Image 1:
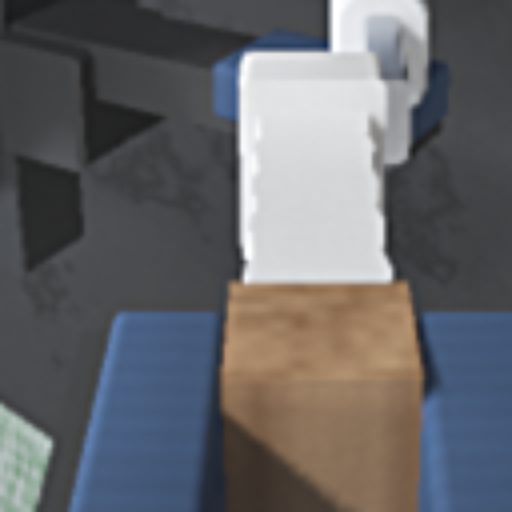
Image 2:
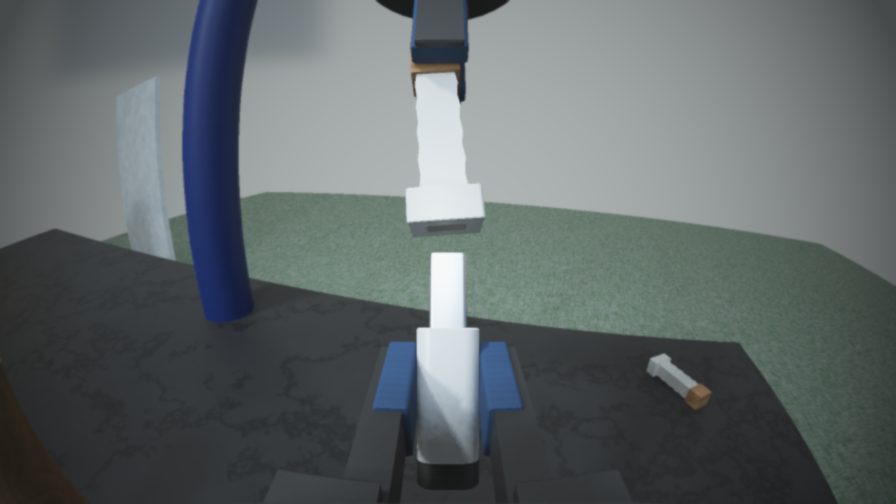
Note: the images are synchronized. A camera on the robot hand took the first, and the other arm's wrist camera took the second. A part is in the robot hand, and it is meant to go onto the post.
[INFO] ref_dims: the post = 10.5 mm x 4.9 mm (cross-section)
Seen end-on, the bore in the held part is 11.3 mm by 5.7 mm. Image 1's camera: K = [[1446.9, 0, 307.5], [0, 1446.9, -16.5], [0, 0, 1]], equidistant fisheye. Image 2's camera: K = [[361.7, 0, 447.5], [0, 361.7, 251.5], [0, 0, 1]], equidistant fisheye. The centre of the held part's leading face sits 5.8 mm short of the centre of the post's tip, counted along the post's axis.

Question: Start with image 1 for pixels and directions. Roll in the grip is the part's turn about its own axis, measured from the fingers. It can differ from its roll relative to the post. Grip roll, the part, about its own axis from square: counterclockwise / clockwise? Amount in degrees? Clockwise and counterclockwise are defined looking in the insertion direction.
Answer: 0.0 deg
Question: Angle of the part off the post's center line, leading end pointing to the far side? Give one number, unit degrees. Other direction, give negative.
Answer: +3.9
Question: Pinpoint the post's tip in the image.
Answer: (388, 121)
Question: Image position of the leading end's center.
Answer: (311, 140)
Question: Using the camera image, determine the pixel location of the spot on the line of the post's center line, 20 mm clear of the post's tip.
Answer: (396, 202)
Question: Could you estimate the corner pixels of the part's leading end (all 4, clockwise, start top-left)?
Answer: (242, 51), (380, 51), (378, 224), (246, 225)
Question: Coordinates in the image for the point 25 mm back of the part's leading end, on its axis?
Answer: (314, 235)
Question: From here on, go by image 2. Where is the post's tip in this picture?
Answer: (448, 255)
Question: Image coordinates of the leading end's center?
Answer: (446, 228)
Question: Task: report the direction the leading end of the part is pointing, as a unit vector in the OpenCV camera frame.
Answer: [0.07, 0.97, -0.23]
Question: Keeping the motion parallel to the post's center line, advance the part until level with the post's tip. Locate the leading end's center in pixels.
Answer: (446, 248)
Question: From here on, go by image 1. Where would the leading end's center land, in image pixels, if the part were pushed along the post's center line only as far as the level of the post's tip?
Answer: (312, 118)
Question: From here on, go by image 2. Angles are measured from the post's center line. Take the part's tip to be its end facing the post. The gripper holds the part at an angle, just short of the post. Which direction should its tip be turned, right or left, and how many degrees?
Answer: Left, 4.0 degrees
